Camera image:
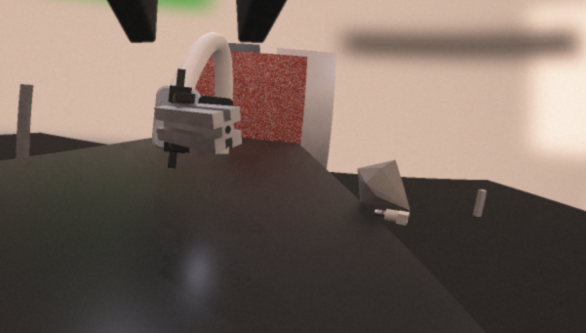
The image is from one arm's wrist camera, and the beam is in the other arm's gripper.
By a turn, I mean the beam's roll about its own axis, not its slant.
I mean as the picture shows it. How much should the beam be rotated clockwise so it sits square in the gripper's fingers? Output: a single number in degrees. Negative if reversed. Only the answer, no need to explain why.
15
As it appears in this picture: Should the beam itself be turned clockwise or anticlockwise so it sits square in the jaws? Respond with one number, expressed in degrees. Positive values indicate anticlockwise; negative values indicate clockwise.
-15
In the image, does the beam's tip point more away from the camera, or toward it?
toward
